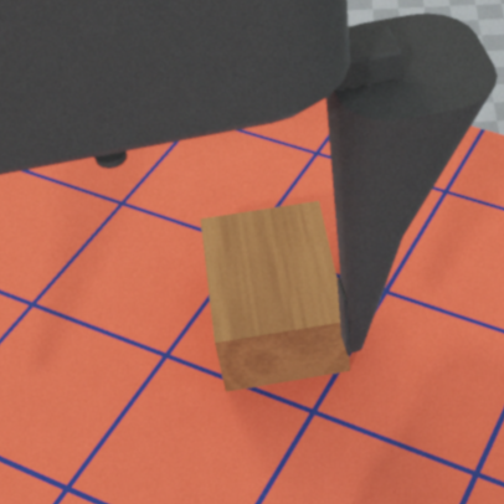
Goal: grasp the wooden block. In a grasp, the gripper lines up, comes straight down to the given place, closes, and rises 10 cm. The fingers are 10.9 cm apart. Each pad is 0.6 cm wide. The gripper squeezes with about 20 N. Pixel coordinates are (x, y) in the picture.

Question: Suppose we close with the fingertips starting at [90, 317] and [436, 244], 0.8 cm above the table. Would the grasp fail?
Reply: No
